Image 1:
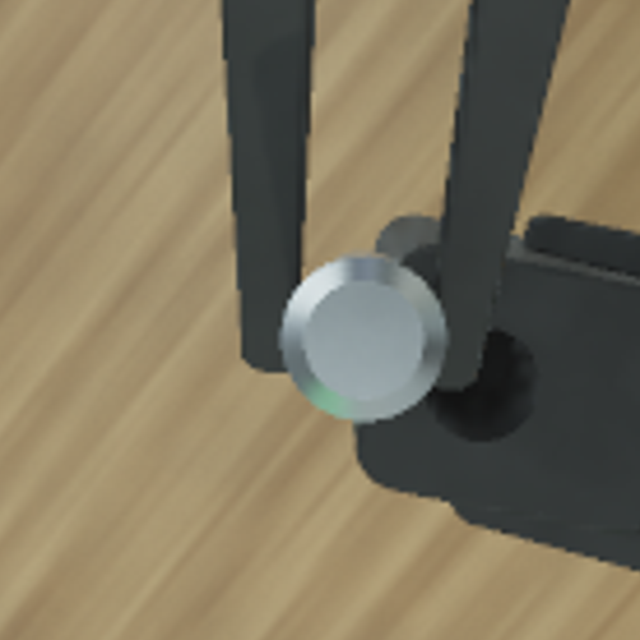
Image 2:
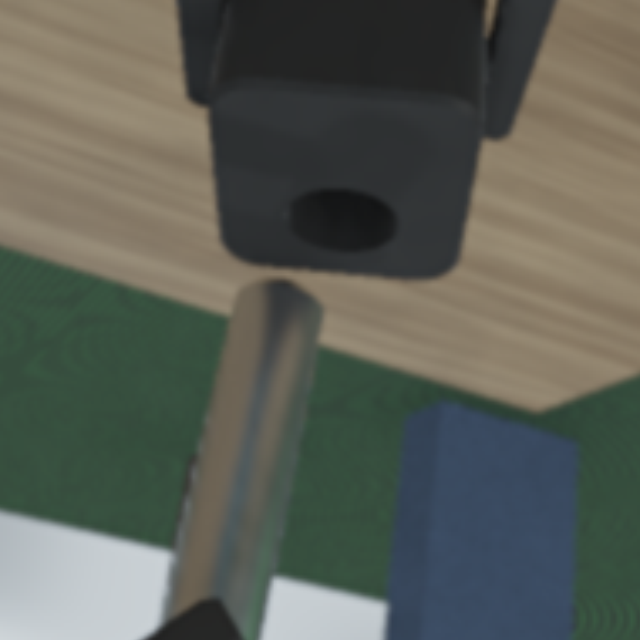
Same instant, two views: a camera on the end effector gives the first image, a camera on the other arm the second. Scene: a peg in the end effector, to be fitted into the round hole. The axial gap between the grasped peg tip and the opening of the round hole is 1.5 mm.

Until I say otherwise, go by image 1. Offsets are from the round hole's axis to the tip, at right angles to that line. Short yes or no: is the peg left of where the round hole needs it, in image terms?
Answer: Yes
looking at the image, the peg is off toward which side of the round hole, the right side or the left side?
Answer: the left side
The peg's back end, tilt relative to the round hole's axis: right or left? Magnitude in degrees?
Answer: Left, 1°
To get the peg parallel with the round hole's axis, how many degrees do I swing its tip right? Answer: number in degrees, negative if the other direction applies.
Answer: -1
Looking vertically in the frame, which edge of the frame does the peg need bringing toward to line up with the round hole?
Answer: The bottom edge
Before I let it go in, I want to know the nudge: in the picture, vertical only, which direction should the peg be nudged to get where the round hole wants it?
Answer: Down
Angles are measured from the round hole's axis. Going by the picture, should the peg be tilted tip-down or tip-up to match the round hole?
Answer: tip-up
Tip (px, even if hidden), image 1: (363, 300)
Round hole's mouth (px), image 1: (481, 385)
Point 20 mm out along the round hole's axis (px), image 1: (498, 414)
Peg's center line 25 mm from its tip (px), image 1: (363, 308)
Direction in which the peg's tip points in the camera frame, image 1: [0.00, -0.09, 1.00]
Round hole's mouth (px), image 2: (342, 221)
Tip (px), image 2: (282, 293)
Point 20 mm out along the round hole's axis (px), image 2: (326, 365)
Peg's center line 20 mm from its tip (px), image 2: (252, 432)
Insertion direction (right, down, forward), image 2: [0.09, -0.77, 0.63]
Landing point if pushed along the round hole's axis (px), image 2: (284, 283)
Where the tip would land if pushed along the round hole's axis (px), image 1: (363, 298)
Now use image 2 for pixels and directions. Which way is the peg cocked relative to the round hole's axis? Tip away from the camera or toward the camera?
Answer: Toward
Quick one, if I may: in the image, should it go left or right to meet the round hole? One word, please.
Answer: right
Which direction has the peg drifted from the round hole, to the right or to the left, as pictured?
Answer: It has drifted to the left.
